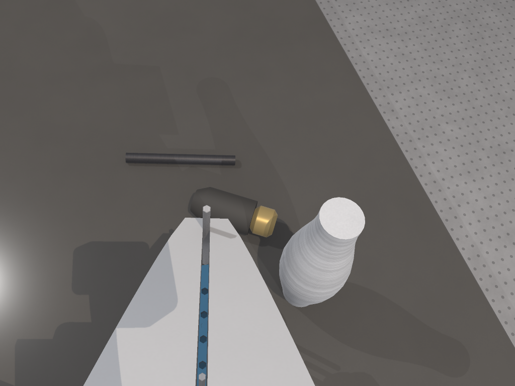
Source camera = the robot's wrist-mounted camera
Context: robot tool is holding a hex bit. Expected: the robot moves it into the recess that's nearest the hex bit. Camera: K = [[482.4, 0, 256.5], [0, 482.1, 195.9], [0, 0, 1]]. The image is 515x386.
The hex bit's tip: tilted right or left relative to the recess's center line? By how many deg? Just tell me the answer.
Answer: 0°
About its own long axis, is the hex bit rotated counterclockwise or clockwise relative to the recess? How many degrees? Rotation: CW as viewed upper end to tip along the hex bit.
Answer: Unclear from this view: probably between 6° clockwise and 34° counterclockwise. A closer look or another angle would help.
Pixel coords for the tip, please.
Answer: (205, 261)
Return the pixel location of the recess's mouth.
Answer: (204, 291)
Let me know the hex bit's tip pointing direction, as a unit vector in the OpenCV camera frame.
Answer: [-0.10, 0.48, 0.87]
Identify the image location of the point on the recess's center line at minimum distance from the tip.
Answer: (205, 262)
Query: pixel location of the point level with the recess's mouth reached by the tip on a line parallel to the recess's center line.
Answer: (204, 290)
